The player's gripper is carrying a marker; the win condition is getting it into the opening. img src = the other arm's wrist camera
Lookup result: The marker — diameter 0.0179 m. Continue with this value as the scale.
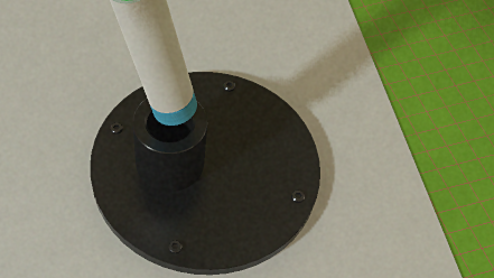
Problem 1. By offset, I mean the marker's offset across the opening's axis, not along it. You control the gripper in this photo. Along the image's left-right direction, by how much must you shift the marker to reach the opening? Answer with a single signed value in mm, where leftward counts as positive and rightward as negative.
+2 mm

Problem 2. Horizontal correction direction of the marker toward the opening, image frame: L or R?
L

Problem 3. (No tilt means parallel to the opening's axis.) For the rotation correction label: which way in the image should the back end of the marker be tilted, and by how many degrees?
Right, 12°

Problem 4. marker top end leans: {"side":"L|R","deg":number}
{"side":"L","deg":12}

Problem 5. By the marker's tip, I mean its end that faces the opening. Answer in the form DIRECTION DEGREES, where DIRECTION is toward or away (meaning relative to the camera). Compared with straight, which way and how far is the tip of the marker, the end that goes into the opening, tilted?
toward 4

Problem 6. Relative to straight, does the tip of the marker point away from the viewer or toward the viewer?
toward

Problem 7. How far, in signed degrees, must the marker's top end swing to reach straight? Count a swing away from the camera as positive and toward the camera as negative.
-4°
